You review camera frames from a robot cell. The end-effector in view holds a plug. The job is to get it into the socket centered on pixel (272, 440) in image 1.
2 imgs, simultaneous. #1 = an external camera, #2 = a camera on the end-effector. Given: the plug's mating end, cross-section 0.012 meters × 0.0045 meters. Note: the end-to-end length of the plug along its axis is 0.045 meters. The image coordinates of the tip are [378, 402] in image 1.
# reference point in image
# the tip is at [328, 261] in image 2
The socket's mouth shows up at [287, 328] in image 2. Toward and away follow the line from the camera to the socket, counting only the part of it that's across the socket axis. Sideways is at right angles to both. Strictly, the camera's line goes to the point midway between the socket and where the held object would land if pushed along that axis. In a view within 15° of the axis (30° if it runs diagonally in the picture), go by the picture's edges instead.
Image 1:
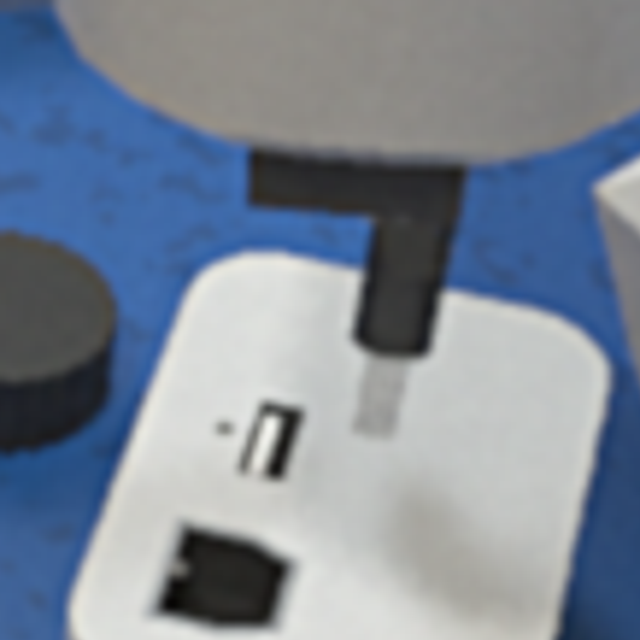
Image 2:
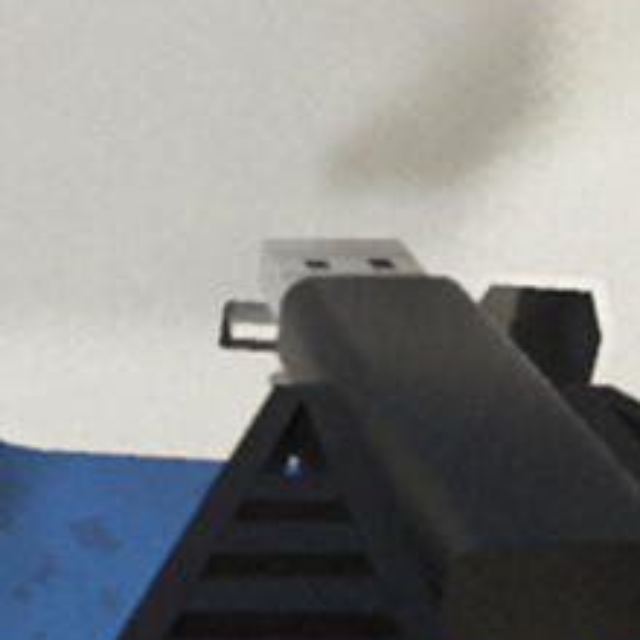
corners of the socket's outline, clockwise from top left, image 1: [261, 399], [307, 409], [283, 483], [236, 472]
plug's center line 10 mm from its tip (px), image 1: [392, 332]
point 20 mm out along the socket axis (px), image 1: [293, 300]
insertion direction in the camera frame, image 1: [-0.08, 0.74, 0.67]
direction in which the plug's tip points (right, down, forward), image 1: [-0.09, 0.73, 0.68]
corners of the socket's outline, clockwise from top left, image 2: [224, 299], [358, 308], [349, 357], [217, 349]
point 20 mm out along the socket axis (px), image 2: [345, 443]
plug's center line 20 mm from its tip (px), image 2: [403, 373]
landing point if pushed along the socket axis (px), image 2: [303, 223]
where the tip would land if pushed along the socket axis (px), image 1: [368, 461]

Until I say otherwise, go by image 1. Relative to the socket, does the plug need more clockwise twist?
Yes.

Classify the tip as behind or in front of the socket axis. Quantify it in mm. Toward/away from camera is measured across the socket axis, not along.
1 mm in front

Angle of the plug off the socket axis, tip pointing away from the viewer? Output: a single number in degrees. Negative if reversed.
0.4

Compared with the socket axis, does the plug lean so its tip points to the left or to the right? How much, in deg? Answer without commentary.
0.9 degrees left

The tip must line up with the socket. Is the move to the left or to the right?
left

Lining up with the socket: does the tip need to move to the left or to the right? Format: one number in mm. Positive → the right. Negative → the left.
-11
